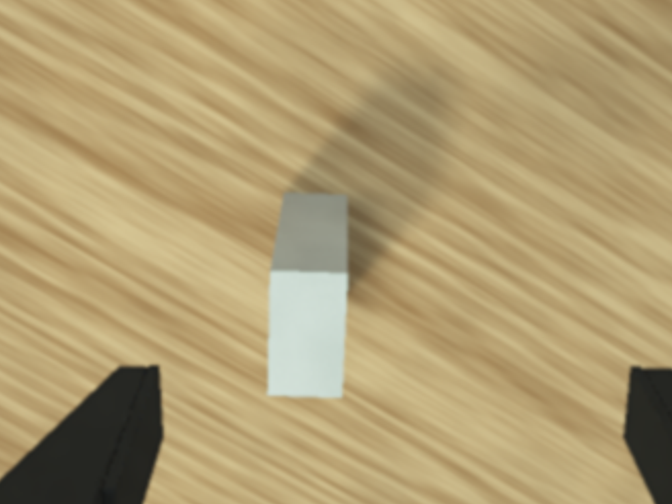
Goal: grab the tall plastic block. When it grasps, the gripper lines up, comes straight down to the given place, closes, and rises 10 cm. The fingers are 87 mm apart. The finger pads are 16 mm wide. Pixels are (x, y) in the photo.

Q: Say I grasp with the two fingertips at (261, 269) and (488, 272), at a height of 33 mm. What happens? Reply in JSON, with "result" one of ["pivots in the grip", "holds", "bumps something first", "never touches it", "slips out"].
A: {"result": "holds"}
